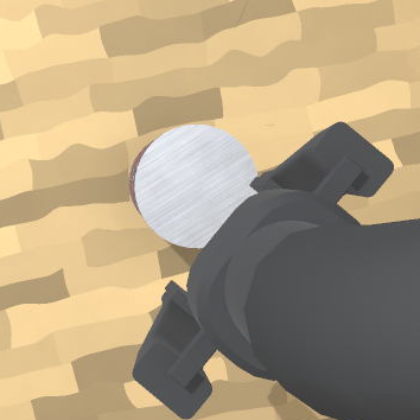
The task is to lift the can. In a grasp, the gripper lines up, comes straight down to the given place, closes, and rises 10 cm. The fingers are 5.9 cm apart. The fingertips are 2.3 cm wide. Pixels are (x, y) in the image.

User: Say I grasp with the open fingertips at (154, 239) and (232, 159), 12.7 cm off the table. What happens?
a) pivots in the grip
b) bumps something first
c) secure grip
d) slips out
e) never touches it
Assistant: e
